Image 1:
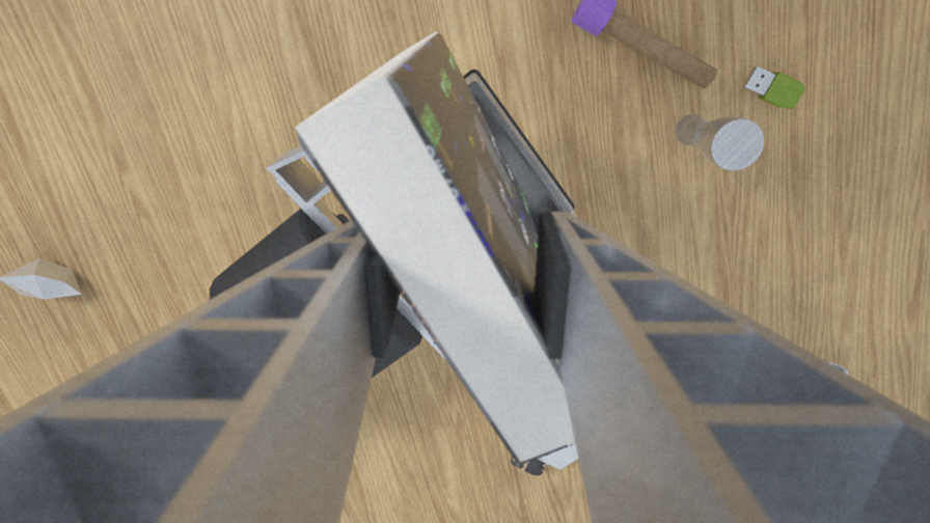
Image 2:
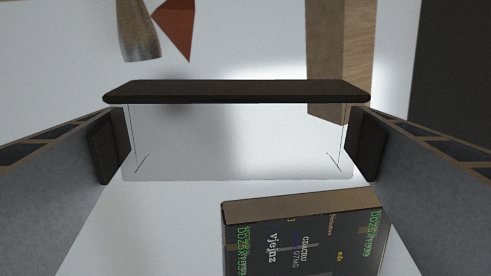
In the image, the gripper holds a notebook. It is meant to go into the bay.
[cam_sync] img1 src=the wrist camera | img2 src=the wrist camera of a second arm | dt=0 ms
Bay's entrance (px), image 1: (509, 177)
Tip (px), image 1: (467, 133)
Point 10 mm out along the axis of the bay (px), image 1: (510, 184)
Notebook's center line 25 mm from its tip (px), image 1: (467, 149)
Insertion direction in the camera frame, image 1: [0.00, -0.43, 0.90]
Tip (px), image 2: (308, 203)
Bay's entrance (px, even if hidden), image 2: (238, 164)
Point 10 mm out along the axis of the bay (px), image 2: (238, 185)
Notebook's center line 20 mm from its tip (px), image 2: (304, 240)
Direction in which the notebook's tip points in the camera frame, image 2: [0.00, -0.93, -0.37]
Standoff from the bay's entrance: 18.8 mm
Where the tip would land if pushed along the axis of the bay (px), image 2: (312, 163)
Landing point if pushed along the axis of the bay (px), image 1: (467, 123)
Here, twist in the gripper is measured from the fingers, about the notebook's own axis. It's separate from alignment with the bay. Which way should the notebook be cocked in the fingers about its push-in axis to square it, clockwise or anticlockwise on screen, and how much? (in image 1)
clockwise, 29°
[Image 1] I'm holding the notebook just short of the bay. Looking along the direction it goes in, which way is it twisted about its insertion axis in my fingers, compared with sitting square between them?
Counterclockwise
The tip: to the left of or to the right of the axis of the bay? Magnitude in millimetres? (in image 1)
18.0 mm left
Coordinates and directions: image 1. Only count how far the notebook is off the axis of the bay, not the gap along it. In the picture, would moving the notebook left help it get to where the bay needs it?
No
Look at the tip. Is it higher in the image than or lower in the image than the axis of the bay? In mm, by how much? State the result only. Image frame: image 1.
23.1 mm higher
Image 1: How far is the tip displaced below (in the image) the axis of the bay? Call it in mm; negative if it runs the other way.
-23.1
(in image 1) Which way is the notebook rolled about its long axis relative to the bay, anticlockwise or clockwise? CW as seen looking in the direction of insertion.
Clockwise
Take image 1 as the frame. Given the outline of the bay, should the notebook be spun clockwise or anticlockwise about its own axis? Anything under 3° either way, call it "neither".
Anticlockwise
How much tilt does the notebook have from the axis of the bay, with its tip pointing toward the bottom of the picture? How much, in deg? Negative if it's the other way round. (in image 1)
0
